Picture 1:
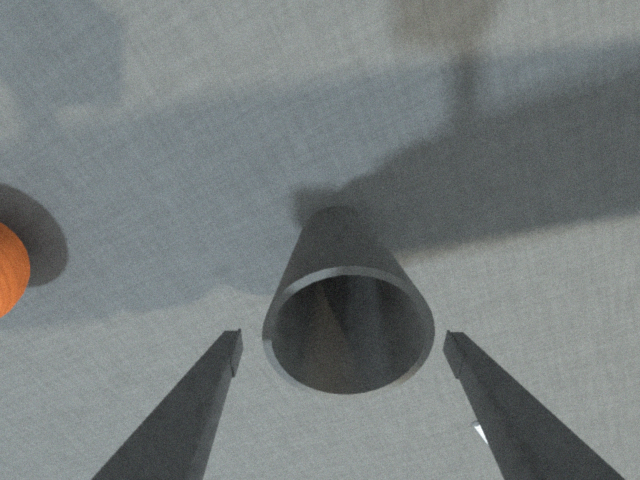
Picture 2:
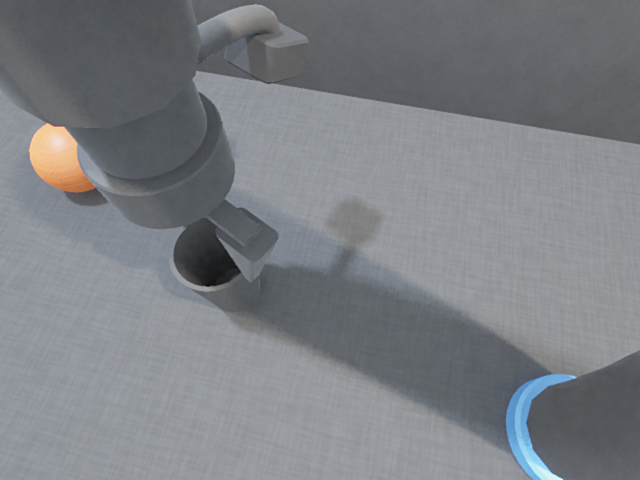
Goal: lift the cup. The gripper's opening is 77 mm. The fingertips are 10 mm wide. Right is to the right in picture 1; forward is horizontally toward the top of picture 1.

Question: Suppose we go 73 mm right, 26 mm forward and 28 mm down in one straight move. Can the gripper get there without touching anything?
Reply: No.
